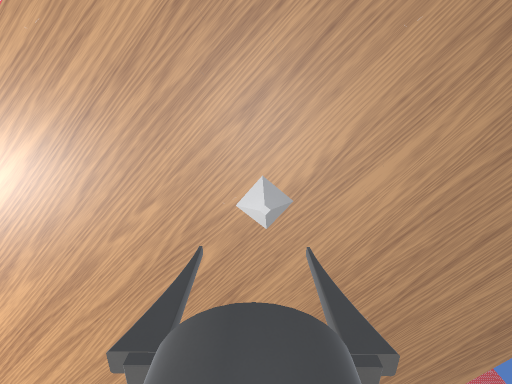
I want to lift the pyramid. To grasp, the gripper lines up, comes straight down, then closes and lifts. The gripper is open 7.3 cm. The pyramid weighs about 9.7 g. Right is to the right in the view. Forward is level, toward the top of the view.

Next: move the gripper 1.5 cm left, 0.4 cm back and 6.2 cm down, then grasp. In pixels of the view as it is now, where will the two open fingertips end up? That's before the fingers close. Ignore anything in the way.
(199, 217) and (277, 218)

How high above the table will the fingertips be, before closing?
1.3 cm

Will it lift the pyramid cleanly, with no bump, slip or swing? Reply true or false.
false

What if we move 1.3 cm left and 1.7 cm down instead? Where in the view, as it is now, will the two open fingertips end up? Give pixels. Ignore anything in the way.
(190, 238) and (285, 239)

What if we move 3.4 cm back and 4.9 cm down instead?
(215, 253) and (294, 254)

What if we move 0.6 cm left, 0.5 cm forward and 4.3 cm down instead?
(205, 217) and (290, 218)

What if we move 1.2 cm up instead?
(199, 259) and (309, 261)
